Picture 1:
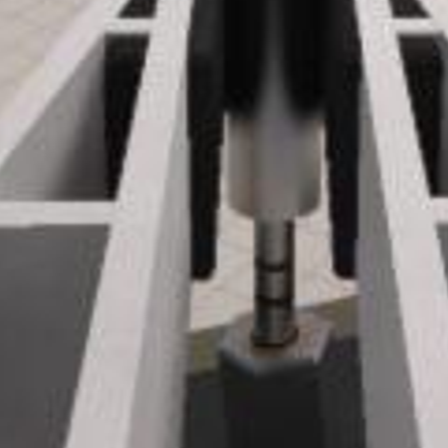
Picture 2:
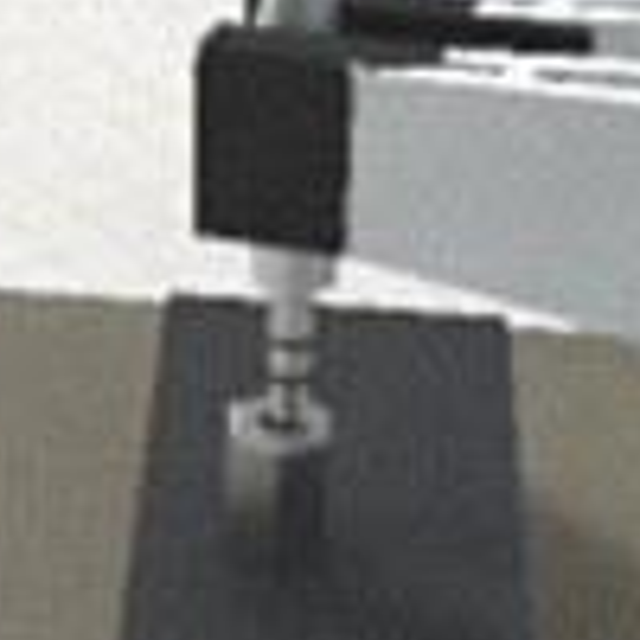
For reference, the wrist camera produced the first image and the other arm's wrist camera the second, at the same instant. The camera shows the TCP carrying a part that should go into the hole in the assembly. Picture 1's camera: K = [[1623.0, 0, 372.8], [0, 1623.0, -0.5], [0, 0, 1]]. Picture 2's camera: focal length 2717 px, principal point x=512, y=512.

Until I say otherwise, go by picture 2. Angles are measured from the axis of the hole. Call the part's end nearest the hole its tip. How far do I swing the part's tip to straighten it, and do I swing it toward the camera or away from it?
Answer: 5°, away from the camera
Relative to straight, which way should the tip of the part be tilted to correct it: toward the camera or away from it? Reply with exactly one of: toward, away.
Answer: away
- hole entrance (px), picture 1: x=274, y=334
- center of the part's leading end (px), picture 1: x=274, y=337
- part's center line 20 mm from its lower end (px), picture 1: x=274, y=133
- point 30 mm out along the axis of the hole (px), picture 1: x=243, y=30
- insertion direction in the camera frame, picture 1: [0.06, 0.90, 0.44]
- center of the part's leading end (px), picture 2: x=288, y=420
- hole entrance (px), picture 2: x=280, y=420
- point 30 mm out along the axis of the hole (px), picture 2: x=301, y=120
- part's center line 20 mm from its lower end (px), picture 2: x=296, y=214
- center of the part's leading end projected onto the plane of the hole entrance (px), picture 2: x=288, y=422
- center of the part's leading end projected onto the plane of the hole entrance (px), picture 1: x=274, y=339
